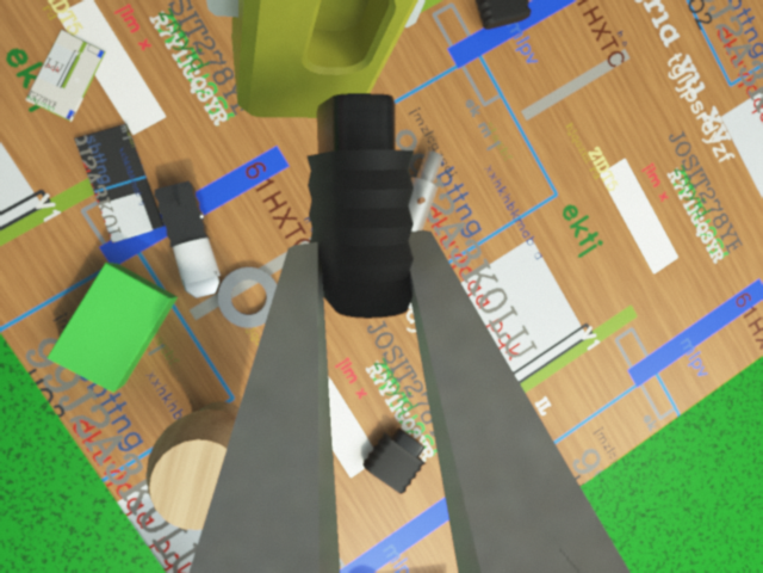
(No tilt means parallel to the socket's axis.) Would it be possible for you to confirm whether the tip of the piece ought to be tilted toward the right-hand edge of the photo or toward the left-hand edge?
It ought to be tilted toward the left-hand edge.
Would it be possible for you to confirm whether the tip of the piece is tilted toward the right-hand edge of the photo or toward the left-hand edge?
It is tilted toward the right-hand edge.
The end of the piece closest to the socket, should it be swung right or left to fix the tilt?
It should be swung left.
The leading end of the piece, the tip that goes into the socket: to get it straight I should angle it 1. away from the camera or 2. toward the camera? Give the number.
1
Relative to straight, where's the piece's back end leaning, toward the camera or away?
It's leaning away from the camera.
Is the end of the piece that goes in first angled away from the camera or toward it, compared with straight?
toward
